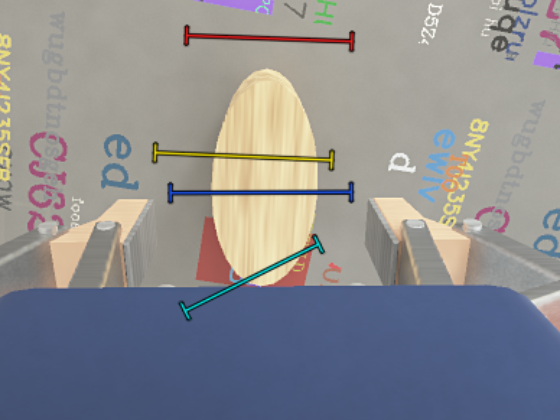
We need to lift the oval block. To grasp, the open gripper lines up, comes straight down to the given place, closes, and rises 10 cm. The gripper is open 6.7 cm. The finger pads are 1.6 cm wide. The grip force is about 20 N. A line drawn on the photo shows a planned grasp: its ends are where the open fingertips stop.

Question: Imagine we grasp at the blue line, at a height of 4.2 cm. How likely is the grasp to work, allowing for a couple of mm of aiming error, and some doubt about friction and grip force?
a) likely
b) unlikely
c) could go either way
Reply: b
